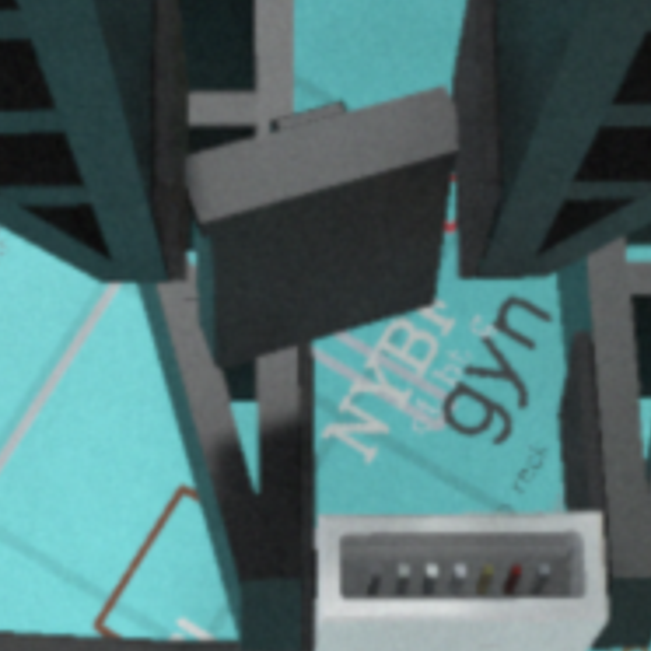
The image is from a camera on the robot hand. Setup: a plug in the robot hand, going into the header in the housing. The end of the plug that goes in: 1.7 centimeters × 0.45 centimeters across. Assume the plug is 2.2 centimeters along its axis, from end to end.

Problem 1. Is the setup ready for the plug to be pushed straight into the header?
No. Swing the plug's back end 10° toward the viewer, pivoting on its leading end. Twist it 18° clockwise, as seen from its back end. Move the plug 13.1 mm to the right and 16.4 mm toward the viewer. Then slide it straight in.
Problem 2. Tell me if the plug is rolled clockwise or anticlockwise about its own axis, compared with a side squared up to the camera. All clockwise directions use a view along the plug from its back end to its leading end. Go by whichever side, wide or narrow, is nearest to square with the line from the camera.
Anticlockwise
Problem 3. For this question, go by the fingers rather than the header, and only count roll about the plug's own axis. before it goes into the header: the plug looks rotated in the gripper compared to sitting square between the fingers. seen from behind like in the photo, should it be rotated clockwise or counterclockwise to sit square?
clockwise
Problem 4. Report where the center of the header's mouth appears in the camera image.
(462, 565)
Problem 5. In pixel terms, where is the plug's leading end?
(317, 313)
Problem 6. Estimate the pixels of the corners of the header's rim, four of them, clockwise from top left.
(338, 533), (583, 530), (586, 598), (340, 600)
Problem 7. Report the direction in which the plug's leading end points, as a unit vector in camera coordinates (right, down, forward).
[-0.01, 0.51, 0.86]
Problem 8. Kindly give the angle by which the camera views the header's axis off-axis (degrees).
13
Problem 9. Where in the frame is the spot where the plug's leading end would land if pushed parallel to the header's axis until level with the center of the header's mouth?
(317, 317)
